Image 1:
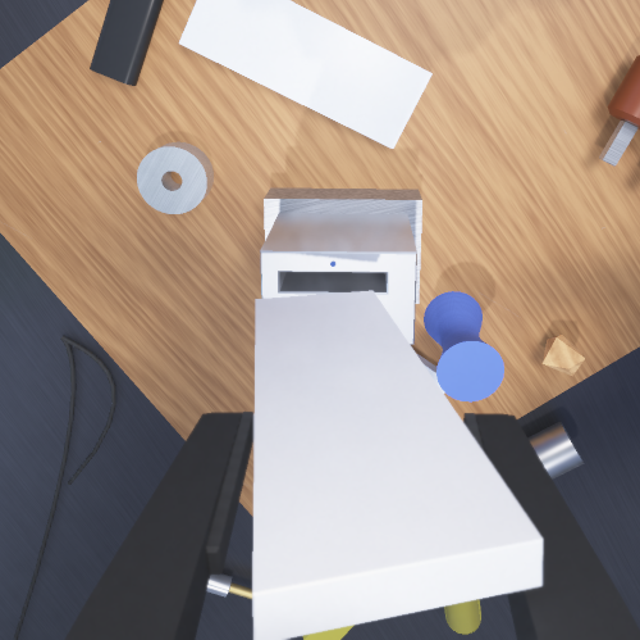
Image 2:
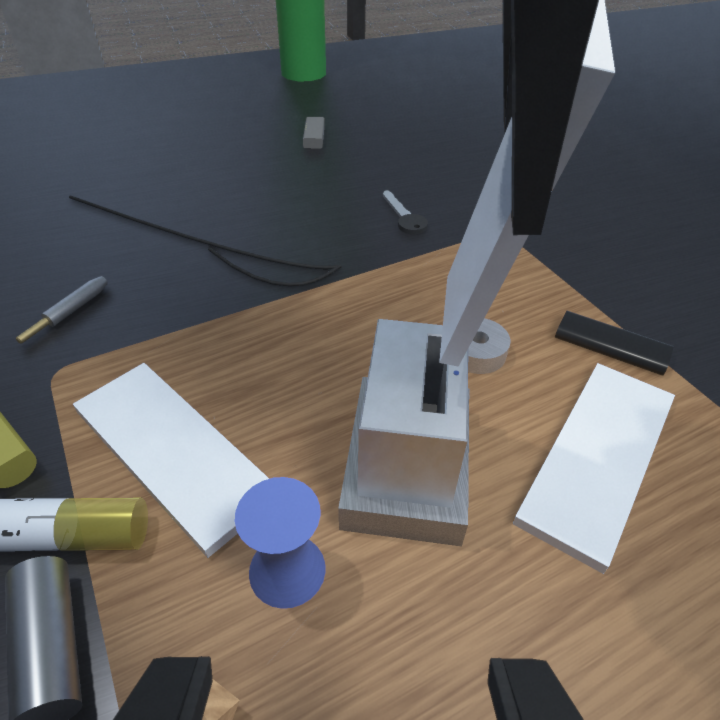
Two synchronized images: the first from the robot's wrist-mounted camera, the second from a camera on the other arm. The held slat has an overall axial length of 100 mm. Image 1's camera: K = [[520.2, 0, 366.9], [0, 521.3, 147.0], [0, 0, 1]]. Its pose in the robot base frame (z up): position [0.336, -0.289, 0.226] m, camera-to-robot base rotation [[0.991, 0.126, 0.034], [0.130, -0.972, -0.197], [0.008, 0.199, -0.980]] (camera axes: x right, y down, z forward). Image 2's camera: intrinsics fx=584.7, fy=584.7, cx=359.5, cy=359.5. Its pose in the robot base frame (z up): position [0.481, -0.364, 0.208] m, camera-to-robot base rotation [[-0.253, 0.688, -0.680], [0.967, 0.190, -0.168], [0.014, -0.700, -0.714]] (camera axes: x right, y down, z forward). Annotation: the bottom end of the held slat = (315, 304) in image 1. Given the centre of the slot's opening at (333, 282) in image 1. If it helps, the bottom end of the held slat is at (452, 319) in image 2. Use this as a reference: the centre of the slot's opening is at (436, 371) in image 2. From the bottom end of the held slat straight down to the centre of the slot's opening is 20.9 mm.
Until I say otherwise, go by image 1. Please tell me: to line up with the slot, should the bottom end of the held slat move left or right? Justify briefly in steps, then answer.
Leading end at (315, 304), slot at (333, 282)
Gap along the axis ≈ 20.9 mm
Pushed straight in, it lands at (321, 274)
Its miss has a component of 13.3 px left
Scale that way ≈ 2.88 px/mm
Offset = 13.3 / 2.88 = 4.6 mm
Final answer: right
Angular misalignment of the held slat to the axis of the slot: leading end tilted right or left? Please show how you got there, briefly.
Leading end at (315, 304)
50 mm back along its center line: (341, 385)
If it were straight, that would be at (294, 420)
The difference has a component of 40.8 px right
At about 4.68 px/mm, that's 40.8 / 4.68 = 8.7 mm
Its tail end leans asin(8.7 / 50) = 10° that way, so its leading end points left
Final answer: left
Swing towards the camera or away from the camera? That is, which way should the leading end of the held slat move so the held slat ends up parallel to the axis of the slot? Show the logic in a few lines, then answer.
Leading end at (315, 304)
50 mm back along its center line: (341, 385)
If it were straight, that would be at (294, 420)
The difference has a component of 36.1 px towards the camera
At about 4.14 px/mm, that's 36.1 / 4.14 = 8.7 mm
Its tail end leans asin(8.7 / 50) = 10° that way, so its leading end points away from the camera
Final answer: towards
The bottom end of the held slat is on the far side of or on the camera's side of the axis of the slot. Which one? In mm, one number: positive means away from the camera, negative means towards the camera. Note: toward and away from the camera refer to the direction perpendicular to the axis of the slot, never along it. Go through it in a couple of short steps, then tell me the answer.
Image 1: leading end at (315, 304), slot at (333, 282)
Image 2: leading end at (452, 319), slot at (436, 371)
Let g be the gap along the axis, d the offset away from image 1's camera, and s the offset to the right in image 1
s ≈ -4.6 mm
In image 1 it looks 7.0 mm out along the axis: 0.44 g + 0.9 d + 0.03 s = 7.0
In image 2 it looks 17.7 mm out along the axis: 0.69 g + 0.06 d - 0.72 s = 17.7
Solving: g = 21.1 mm, d = -2.4 mm
Final answer: -2.4
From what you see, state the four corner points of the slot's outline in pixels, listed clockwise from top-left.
(279, 272), (387, 273), (386, 293), (279, 292)
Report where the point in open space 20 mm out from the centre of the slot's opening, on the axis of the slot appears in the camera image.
(329, 312)
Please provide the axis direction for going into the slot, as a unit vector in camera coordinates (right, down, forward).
[-0.01, -0.20, 0.98]
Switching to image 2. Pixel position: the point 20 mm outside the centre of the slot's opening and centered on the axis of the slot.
(442, 329)
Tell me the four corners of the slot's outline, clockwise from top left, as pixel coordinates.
(428, 334), (448, 336), (444, 412), (422, 410)
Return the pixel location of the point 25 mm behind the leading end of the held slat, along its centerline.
(474, 271)
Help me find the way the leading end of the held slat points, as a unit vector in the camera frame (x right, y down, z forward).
[-0.13, 0.52, 0.84]
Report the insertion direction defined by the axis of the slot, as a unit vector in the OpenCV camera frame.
[-0.01, 0.70, 0.71]
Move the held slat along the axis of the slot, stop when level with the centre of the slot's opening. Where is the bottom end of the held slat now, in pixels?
(445, 363)
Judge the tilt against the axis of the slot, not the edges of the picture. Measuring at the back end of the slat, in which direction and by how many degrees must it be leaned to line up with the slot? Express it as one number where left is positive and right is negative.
+9°
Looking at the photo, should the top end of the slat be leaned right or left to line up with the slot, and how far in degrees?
Left, 9°
